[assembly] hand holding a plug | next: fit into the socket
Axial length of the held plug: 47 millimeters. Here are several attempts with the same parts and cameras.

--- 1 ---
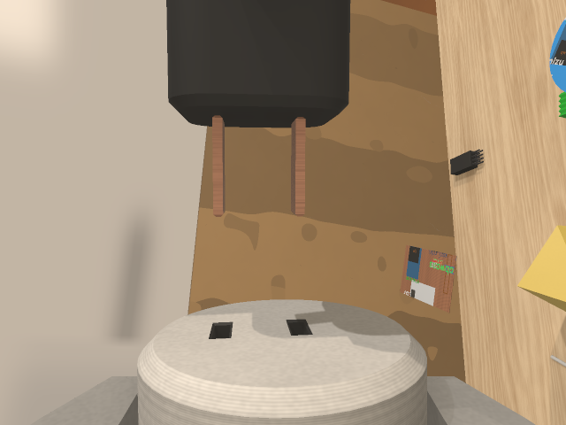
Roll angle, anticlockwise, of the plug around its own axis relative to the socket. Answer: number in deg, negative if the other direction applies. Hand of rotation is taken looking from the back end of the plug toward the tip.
0
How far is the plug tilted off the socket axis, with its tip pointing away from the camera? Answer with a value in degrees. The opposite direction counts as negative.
2
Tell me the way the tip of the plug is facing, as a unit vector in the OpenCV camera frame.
[0.00, 1.00, 0.08]

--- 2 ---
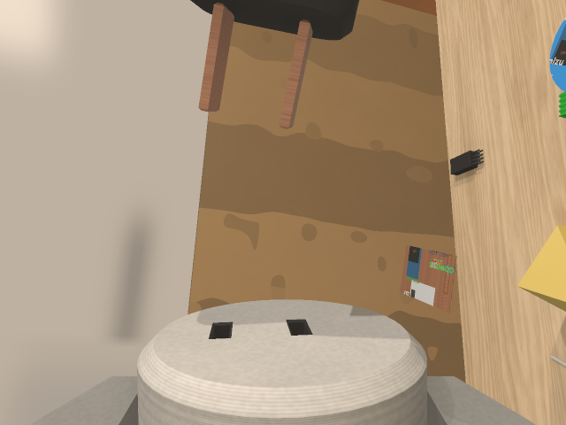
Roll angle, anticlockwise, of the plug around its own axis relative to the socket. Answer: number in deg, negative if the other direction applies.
-11
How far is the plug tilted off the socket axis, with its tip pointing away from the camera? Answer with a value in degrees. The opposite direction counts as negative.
14
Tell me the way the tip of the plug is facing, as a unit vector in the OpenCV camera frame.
[-0.20, 0.95, 0.25]

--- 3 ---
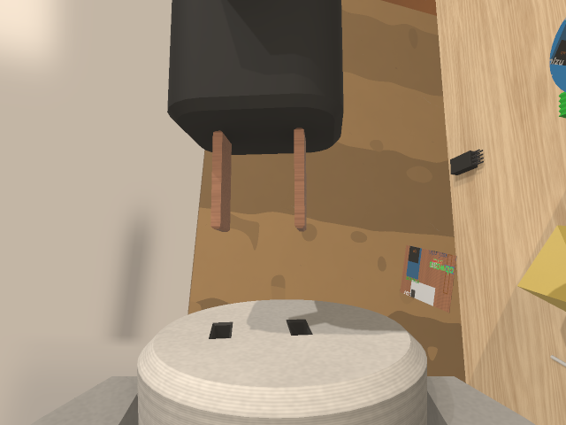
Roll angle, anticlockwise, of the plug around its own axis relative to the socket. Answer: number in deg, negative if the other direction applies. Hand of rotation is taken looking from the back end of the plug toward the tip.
-11
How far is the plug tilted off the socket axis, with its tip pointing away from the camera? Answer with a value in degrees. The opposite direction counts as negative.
-10
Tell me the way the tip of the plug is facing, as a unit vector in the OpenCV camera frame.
[0.00, 0.99, -0.14]

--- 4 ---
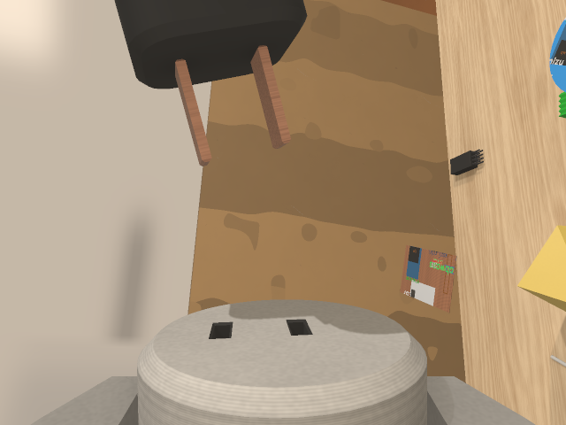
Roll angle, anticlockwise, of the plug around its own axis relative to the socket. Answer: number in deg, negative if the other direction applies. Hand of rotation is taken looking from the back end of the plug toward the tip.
10
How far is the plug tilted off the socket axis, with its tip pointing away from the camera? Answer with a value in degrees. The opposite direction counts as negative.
0
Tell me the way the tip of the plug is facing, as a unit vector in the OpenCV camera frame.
[0.25, 0.97, 0.06]
